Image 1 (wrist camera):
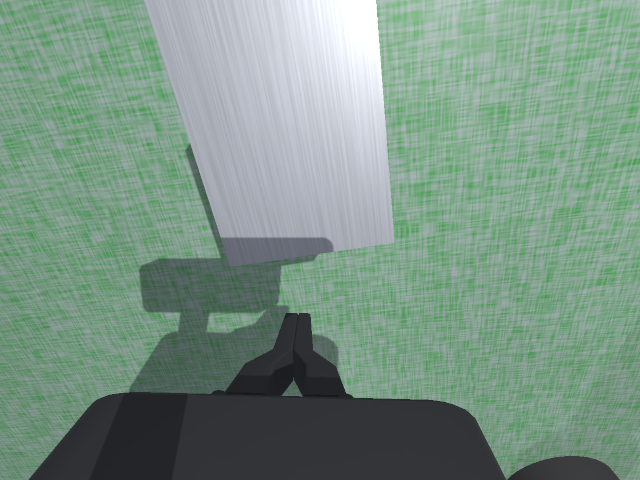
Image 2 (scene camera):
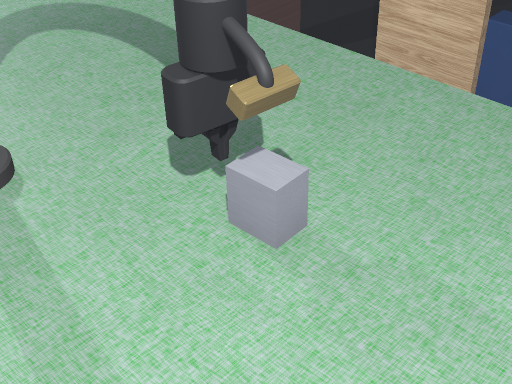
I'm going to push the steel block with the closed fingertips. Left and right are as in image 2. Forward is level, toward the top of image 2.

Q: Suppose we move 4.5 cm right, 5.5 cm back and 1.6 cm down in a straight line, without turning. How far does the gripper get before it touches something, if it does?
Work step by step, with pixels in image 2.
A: Path of the gripper's tip: [220, 156] to [264, 199]
Height above the table: 4.0 cm to 2.4 cm
After 3.6 cm, a finger hits the steel block at [258, 145].
Answer: About 3.6 cm
